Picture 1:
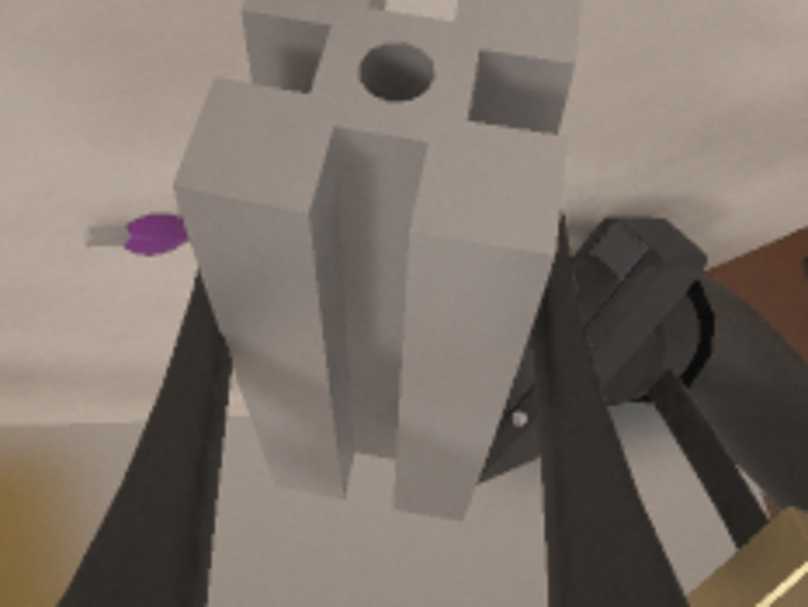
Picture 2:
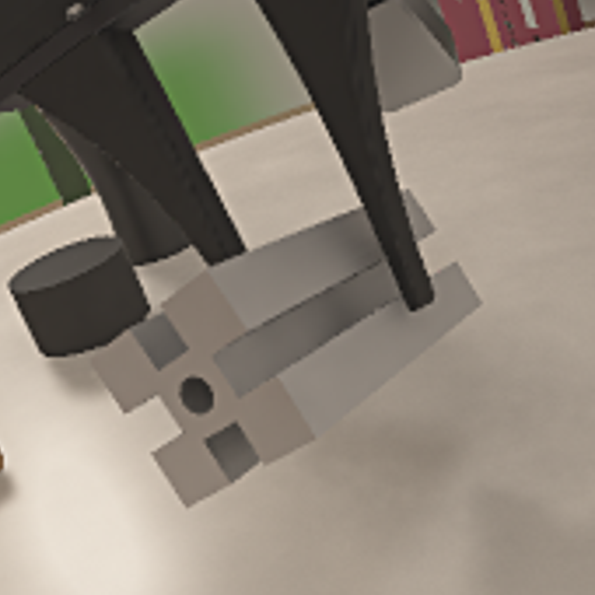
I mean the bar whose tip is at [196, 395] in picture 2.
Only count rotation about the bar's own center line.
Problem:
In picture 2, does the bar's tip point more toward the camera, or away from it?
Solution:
Toward
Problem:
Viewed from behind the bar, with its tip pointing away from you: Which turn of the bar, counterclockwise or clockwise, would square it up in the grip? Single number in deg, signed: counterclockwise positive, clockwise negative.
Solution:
10
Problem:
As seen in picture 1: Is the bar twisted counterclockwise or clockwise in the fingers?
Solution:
Clockwise
